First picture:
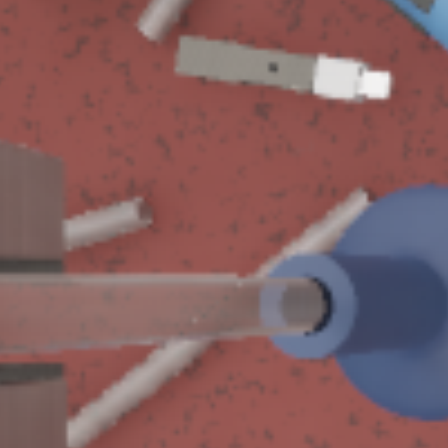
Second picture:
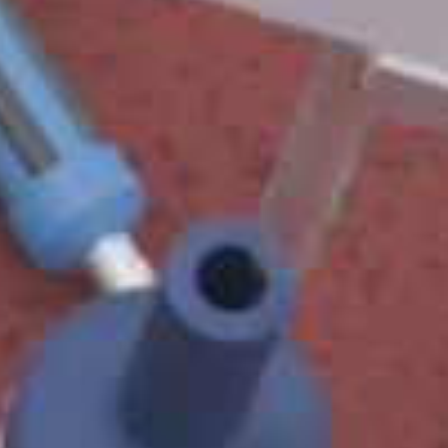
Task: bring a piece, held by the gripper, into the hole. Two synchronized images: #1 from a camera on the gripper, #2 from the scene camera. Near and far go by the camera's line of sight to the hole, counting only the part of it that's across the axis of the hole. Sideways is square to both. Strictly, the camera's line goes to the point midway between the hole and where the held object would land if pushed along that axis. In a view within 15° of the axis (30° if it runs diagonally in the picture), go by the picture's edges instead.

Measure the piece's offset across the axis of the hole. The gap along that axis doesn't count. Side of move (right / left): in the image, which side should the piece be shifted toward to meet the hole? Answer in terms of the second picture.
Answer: Left
